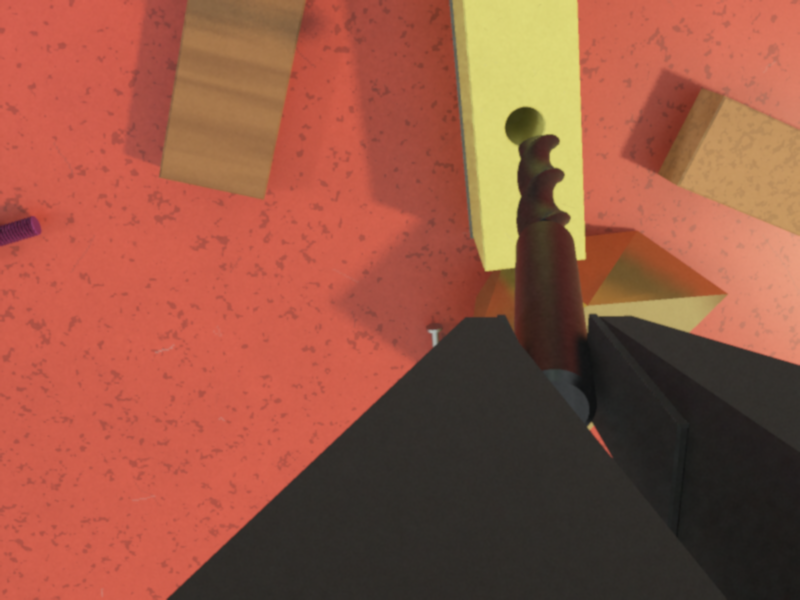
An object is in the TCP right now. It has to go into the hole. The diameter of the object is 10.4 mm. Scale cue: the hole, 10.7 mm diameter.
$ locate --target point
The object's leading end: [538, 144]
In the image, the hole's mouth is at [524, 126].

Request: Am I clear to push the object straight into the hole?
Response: No. Tilt the object's rear end 9° to the right and 3° toward the top of the picture, pivoting on its leading end. Then guide it straight in.
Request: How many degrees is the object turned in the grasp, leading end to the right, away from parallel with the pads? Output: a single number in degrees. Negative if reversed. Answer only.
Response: 9
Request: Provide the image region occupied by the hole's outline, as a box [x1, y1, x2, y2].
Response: [504, 106, 544, 146]
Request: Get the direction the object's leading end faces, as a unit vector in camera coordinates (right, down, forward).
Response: [0.13, -0.44, 0.89]
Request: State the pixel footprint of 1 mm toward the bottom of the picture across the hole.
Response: 3.7
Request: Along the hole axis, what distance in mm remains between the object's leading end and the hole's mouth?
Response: 21.0 mm
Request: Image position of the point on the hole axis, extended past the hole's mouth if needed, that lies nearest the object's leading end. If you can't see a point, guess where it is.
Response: [538, 144]
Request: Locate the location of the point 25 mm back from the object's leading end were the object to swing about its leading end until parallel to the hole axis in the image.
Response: [559, 170]
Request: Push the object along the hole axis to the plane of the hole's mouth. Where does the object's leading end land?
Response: [524, 126]
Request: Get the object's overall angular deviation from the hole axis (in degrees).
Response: 10
